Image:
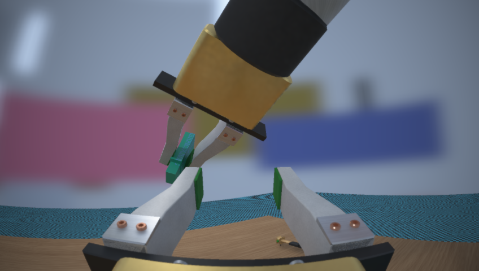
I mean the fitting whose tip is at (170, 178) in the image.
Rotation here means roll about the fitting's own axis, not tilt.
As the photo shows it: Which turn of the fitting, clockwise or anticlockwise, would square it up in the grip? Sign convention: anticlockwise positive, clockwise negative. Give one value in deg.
-20
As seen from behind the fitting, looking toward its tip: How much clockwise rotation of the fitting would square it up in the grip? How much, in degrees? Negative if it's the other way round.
-20
